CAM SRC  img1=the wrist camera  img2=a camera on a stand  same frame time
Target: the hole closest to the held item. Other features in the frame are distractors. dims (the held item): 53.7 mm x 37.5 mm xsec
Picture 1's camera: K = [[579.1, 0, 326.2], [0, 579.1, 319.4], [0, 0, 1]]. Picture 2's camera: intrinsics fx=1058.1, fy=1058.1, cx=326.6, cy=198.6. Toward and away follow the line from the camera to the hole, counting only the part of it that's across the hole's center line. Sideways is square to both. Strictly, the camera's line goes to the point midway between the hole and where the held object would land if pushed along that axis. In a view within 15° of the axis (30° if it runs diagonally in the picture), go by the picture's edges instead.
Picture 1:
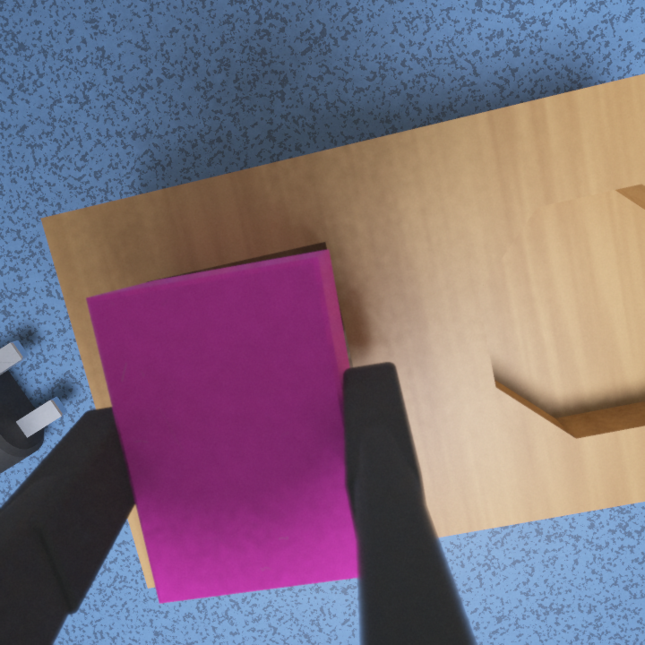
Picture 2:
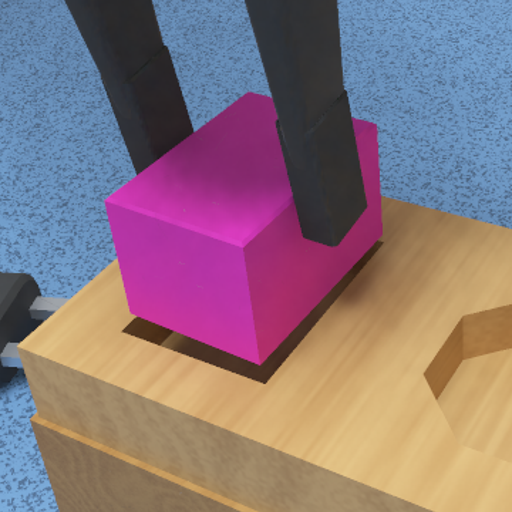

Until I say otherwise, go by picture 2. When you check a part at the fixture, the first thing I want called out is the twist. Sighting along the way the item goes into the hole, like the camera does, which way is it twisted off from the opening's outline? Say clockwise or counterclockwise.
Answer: clockwise

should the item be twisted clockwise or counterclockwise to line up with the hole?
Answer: counterclockwise
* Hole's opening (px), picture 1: [265, 385]
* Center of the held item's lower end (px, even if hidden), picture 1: [266, 385]
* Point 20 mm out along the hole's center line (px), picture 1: [247, 414]
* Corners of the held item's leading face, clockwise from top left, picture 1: [161, 282], [326, 253], [367, 485], [211, 507]
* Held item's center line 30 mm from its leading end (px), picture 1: [237, 433]
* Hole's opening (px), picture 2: [258, 285]
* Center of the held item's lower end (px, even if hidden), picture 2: [261, 275]
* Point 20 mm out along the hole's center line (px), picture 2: [248, 218]
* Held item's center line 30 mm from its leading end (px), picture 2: [247, 171]
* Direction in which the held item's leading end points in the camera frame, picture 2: [0.07, 0.82, 0.56]
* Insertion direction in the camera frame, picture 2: [0.07, 0.82, 0.56]
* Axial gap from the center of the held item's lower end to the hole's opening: 3 mm
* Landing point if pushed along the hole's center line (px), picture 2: [262, 284]
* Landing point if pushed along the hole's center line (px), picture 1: [268, 382]

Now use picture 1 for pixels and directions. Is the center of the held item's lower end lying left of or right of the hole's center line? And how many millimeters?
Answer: 0 mm

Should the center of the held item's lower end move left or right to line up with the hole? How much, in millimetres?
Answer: 0 mm

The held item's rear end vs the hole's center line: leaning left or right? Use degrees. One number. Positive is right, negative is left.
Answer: 0
